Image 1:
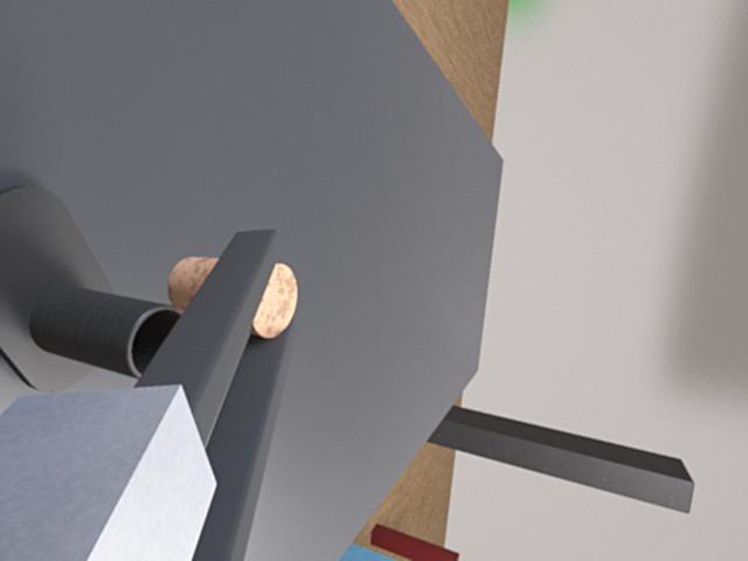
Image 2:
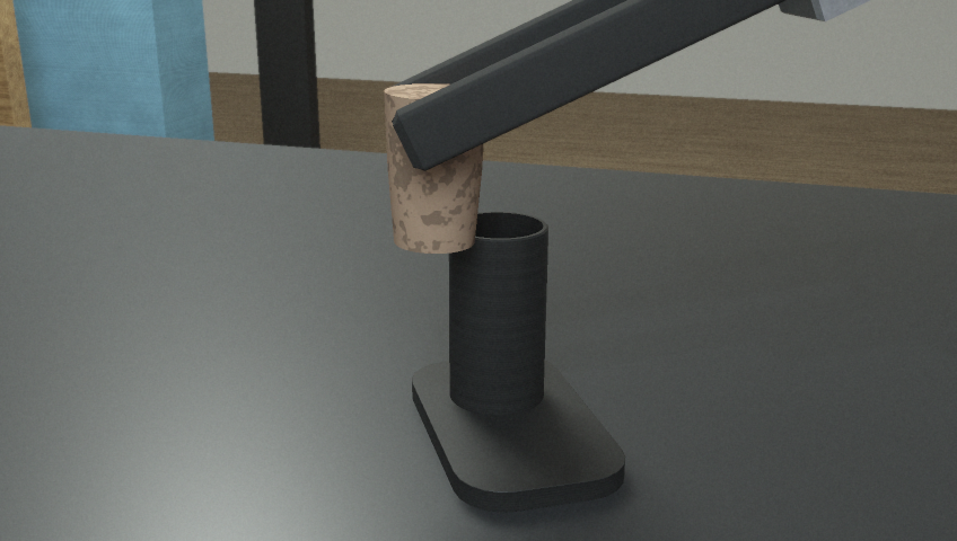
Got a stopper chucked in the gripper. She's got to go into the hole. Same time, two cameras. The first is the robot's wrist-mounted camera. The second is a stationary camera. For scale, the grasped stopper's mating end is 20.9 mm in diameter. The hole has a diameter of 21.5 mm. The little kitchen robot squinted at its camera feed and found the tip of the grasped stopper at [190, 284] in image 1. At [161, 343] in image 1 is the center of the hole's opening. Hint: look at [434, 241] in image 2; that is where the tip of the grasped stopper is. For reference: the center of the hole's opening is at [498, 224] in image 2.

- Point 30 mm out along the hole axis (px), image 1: [239, 362]
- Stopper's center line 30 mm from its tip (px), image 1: [264, 298]
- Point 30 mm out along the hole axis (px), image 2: [500, 100]
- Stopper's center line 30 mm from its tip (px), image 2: [435, 109]
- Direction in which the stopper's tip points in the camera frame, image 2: [-0.02, 0.94, 0.33]
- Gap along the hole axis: 0.3 mm
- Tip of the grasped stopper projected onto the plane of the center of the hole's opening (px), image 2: [434, 242]
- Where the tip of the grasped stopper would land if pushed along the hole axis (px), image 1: [189, 284]

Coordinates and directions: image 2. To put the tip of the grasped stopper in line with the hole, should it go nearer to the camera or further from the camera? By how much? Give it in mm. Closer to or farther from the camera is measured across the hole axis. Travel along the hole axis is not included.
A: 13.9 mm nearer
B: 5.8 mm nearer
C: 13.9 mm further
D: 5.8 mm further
C

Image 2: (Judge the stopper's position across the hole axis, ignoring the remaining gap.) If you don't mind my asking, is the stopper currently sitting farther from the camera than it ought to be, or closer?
closer

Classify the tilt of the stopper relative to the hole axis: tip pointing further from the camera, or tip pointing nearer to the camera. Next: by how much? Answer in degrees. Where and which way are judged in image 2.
0°

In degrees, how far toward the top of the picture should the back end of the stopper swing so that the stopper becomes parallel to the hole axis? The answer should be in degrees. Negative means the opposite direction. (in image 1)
1

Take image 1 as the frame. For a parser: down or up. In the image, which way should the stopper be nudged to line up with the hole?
down

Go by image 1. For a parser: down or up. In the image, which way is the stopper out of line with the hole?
up
